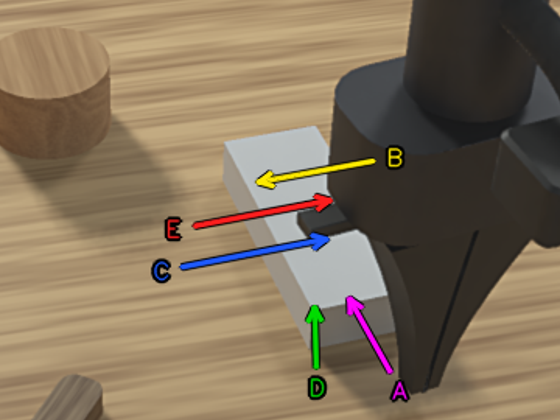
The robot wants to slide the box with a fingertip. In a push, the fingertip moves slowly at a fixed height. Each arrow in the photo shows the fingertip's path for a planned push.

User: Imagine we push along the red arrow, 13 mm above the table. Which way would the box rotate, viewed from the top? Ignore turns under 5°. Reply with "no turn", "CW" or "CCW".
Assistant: CW

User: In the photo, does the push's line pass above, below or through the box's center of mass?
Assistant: Above it

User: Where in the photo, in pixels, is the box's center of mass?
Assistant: (312, 231)
